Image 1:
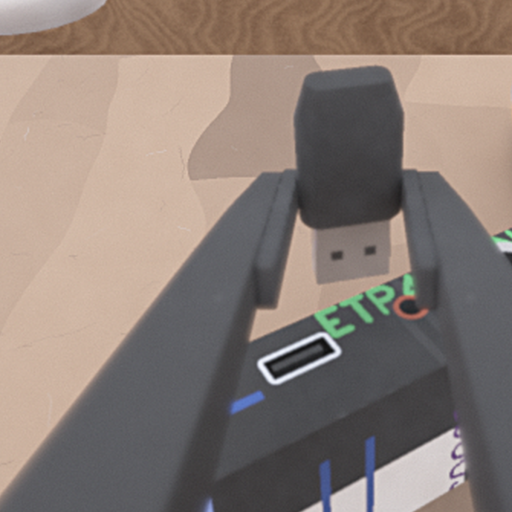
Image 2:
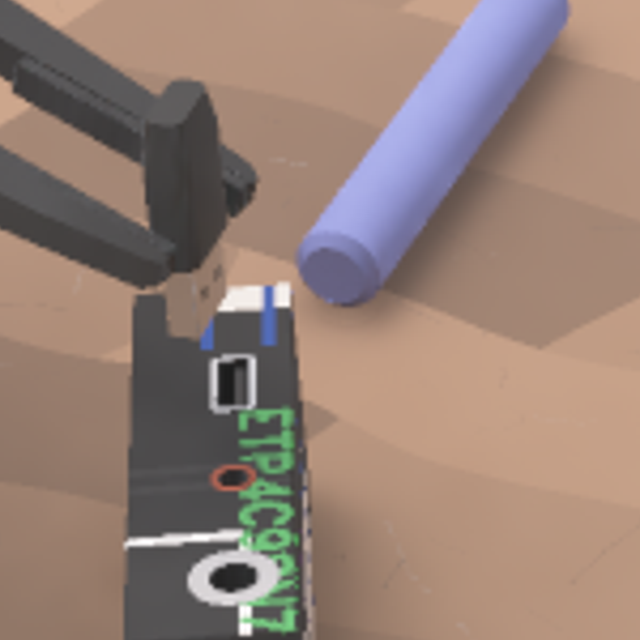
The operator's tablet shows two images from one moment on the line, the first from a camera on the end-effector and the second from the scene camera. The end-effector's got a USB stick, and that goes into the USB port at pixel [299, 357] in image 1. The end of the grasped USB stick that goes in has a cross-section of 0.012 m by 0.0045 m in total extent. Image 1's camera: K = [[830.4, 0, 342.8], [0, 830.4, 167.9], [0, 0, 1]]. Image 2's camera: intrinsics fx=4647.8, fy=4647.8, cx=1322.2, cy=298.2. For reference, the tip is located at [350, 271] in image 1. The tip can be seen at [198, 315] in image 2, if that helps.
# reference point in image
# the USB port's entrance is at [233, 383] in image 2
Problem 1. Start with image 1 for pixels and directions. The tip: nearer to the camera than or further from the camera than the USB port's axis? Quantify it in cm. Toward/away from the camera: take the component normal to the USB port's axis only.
Further, 0.13 cm

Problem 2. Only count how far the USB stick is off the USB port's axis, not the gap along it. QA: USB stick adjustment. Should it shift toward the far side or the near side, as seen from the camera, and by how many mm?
Near side, 1.3 mm

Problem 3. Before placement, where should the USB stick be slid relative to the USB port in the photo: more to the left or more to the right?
It should be slid more to the left.

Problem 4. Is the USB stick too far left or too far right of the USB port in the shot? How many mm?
Right, 9.2 mm
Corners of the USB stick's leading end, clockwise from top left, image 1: [312, 268], [383, 257], [390, 274], [317, 286]
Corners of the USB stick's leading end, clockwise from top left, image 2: [198, 290], [228, 294], [199, 340], [168, 336]
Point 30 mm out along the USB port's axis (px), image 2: [215, 210]
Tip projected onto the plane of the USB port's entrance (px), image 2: [210, 419]
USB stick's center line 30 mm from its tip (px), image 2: [179, 136]
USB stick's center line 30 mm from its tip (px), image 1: [348, 111]
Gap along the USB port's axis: 1.81 cm

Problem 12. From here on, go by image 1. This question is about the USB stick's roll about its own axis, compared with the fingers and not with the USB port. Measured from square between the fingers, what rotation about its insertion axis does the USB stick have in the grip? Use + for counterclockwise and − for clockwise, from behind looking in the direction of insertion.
13°
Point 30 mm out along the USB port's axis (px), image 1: [290, 220]
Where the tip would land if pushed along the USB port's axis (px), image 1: [352, 349]

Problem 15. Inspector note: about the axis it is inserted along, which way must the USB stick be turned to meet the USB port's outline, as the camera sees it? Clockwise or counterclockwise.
counterclockwise

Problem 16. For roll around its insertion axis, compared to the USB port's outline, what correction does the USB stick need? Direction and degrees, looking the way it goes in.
Counterclockwise 19°
